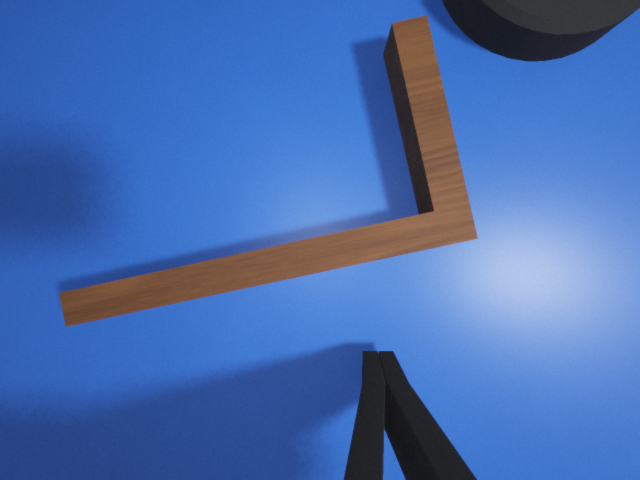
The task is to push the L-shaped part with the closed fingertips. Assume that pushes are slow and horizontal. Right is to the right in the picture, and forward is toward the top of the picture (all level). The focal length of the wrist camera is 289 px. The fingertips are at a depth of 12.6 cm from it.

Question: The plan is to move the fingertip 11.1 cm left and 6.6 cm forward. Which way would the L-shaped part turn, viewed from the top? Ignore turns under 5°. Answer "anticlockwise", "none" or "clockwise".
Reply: clockwise

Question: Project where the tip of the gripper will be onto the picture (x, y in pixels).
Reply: (128, 221)

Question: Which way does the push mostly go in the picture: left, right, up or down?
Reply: left
